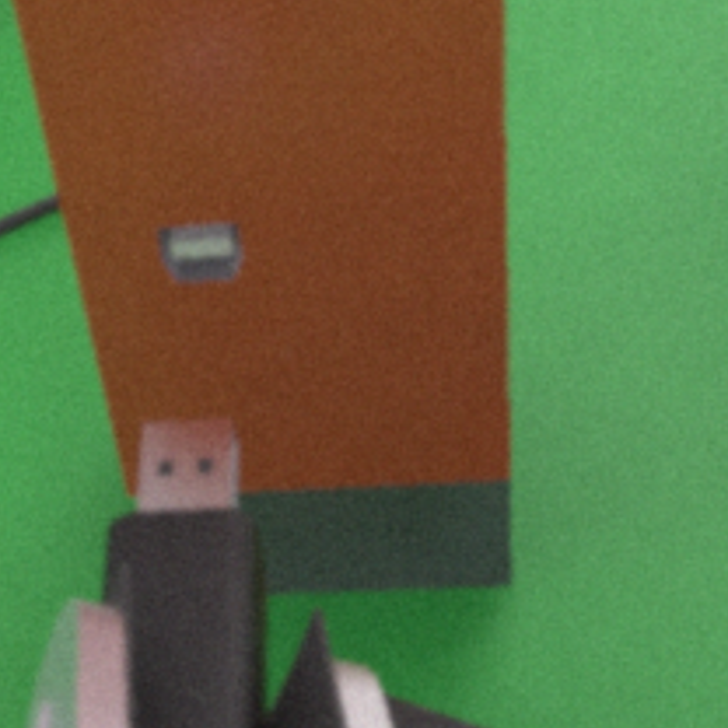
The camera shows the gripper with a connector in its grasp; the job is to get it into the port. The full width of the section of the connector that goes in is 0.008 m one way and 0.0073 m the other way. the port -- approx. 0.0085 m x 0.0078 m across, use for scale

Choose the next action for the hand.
It's lined up and straight, so guide it straight in.
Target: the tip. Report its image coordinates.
(192, 446)
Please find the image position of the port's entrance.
(201, 253)
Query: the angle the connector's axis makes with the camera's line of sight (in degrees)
48°
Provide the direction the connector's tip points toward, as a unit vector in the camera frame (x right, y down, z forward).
[0.08, -0.62, 0.78]
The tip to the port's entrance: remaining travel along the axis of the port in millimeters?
26.7 mm
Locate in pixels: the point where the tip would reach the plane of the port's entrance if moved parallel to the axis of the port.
(201, 252)
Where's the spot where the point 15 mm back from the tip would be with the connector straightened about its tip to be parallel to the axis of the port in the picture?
(186, 580)
